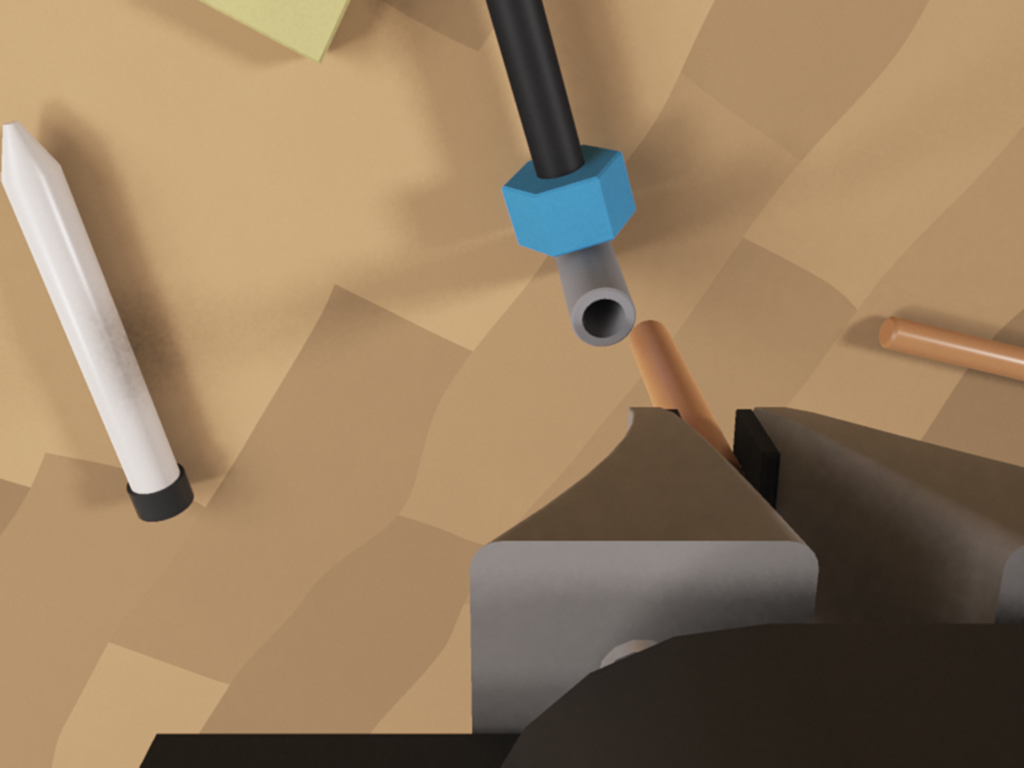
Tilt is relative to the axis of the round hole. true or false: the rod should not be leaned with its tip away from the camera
true
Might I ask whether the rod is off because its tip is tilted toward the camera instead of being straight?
No
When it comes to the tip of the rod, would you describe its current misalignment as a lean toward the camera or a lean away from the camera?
Away
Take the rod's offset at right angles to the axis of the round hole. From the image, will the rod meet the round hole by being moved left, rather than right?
Yes
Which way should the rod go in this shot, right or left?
It should go left.
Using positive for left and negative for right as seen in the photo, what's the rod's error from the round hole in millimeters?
-6 mm
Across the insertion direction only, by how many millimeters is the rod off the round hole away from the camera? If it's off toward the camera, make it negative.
+5 mm
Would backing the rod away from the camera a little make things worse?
Yes
